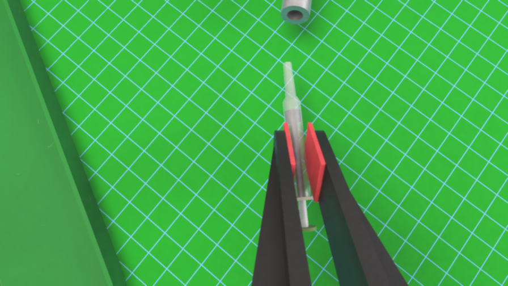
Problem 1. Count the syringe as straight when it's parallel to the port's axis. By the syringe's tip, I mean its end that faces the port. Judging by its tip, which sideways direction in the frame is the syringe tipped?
Left

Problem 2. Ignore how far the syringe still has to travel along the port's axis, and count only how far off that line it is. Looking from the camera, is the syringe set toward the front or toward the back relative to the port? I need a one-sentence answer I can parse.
It is set toward the back.
